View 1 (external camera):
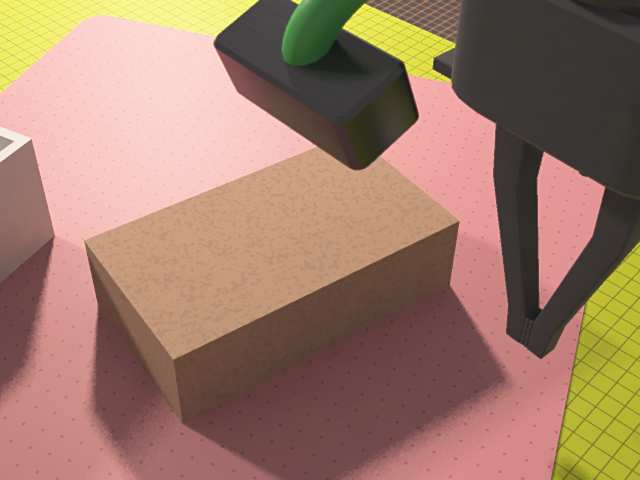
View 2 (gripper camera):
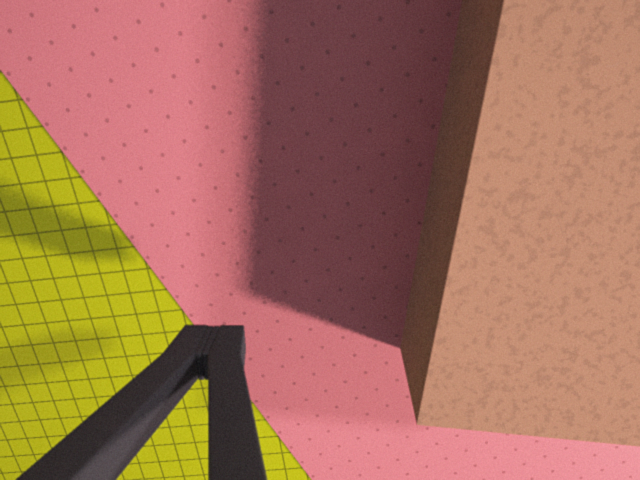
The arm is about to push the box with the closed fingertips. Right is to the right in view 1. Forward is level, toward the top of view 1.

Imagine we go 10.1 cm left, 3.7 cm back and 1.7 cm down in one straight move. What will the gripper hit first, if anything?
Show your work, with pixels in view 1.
Path of the gripper's tip: (530, 340) to (293, 434)
Height above the table: 3.1 cm to 1.3 cm
Nothing is in the way.
Answer: Nothing
